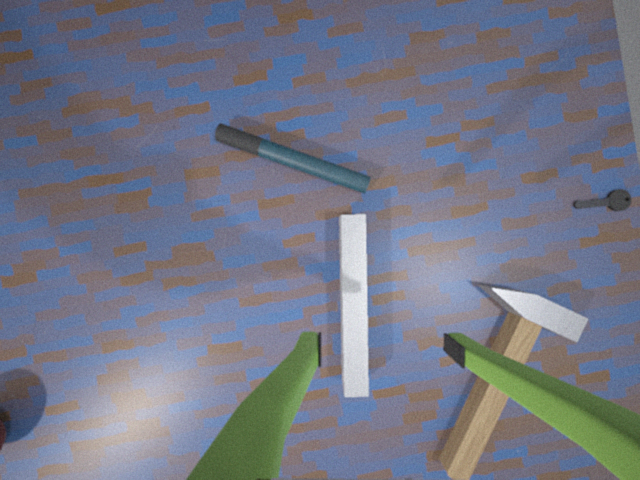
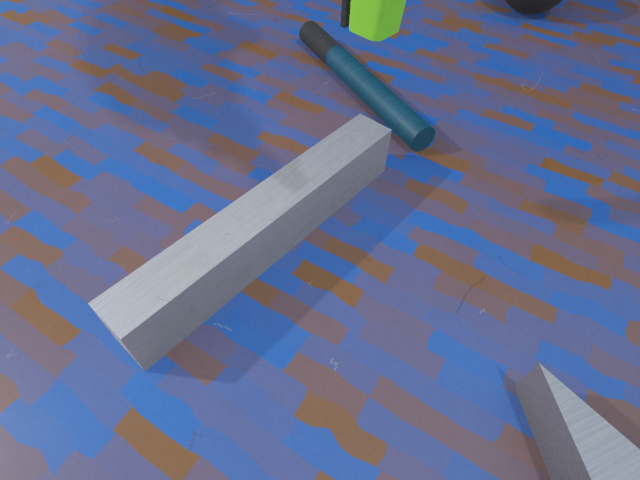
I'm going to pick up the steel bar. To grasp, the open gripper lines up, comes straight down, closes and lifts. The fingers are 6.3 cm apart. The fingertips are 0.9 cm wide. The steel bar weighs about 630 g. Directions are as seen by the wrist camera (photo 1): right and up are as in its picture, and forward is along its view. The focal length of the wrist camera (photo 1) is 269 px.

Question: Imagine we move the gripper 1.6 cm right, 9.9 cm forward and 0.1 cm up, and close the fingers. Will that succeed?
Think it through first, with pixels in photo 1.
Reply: Open fingertips: (338, 297) and (409, 297)
Their height above the table: 1.1 cm
Way in: clear.
The fingers overlap it by 1.6 cm from their tips.
Width at the pads: 2.0 cm
Once gripped, the pads press on it head-on.
Weight: about 630 g
Center of mass: (353, 302), 0.3 cm horizontally from the middle of where it's gripped
The pads can hold that.
Answer: Yes.
